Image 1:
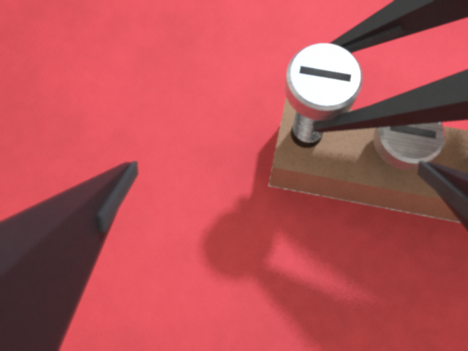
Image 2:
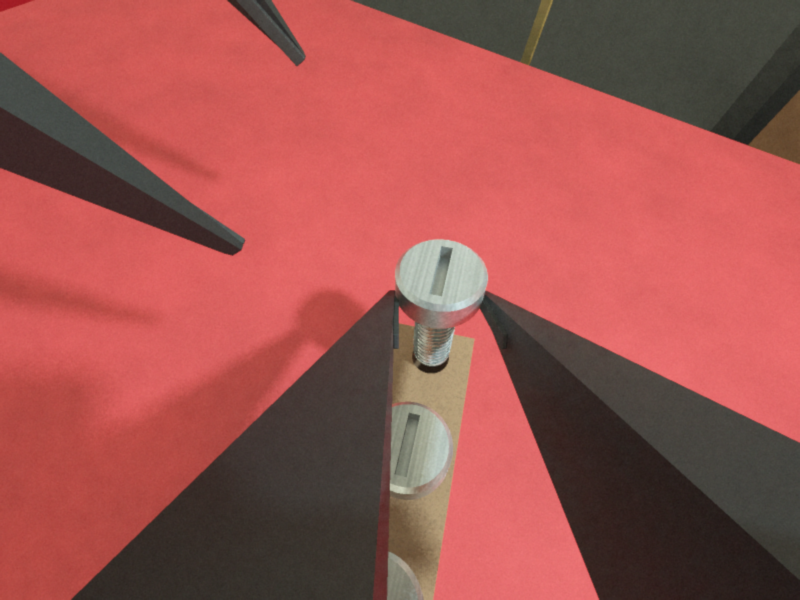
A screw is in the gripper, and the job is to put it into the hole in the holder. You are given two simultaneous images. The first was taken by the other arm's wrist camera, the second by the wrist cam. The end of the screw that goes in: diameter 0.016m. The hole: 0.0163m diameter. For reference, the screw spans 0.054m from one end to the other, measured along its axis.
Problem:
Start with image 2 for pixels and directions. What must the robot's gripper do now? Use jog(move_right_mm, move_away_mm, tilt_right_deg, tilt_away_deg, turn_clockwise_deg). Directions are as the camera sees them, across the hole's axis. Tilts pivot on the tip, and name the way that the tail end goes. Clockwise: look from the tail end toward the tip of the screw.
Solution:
jog(0.0, 0.1, 0, 0, 0)
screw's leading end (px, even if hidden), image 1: x=308, y=128
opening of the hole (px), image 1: x=306, y=133
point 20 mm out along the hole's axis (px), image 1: x=311, y=116
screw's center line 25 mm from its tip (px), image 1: x=315, y=106
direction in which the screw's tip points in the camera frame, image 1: [0.02, 0.31, 0.95]
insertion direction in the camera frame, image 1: [0.02, 0.31, 0.95]
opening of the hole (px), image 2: x=430, y=356
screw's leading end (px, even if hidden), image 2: x=431, y=350
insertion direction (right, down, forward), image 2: [0.00, 0.58, 0.81]
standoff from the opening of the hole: 6.2 mm
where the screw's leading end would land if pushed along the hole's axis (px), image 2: x=430, y=357
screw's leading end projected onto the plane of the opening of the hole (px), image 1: x=306, y=133
